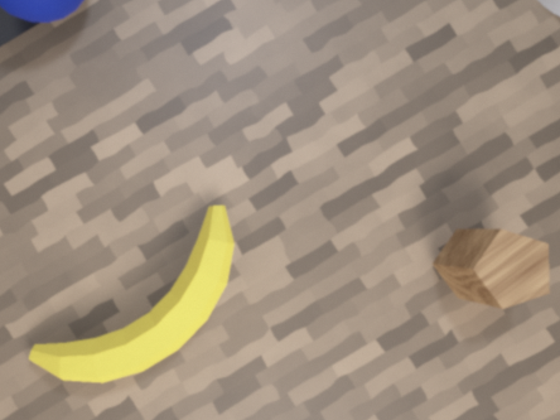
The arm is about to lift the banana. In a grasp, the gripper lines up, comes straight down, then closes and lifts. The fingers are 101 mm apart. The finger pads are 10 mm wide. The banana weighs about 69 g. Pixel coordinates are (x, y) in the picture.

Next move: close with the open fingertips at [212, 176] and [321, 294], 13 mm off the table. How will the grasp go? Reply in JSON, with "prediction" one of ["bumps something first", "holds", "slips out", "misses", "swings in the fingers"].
{"prediction": "misses"}
